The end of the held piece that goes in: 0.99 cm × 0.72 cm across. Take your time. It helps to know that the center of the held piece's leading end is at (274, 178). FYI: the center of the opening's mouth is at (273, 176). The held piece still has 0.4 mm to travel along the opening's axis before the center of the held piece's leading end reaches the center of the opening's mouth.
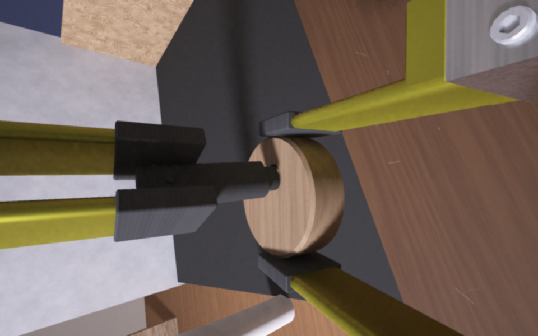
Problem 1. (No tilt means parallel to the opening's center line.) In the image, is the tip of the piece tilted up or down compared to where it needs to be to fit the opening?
up
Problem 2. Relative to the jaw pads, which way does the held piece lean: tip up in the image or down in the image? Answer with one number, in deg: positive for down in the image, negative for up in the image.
-2
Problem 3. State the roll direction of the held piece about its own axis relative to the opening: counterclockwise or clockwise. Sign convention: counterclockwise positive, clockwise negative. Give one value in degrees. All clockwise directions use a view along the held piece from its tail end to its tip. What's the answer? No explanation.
25
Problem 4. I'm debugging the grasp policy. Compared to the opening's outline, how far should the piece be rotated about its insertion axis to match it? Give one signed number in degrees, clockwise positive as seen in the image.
25°
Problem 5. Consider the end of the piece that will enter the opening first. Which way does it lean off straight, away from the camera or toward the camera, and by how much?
Toward the camera, 3°
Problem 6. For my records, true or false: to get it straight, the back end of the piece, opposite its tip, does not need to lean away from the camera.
True
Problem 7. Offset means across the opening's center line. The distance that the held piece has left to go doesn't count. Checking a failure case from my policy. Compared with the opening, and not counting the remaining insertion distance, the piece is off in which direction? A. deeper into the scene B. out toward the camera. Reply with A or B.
B
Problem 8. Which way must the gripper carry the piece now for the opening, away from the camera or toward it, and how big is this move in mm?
Away from the camera, 1.3 mm.
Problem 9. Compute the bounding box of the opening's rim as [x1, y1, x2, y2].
[268, 163, 279, 189]
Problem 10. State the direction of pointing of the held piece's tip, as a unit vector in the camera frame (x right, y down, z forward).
[0.85, -0.05, 0.52]
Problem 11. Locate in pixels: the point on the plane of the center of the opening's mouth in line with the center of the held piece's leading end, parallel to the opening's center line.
(275, 178)
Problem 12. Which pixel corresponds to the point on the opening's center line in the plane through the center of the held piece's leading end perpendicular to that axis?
(272, 176)
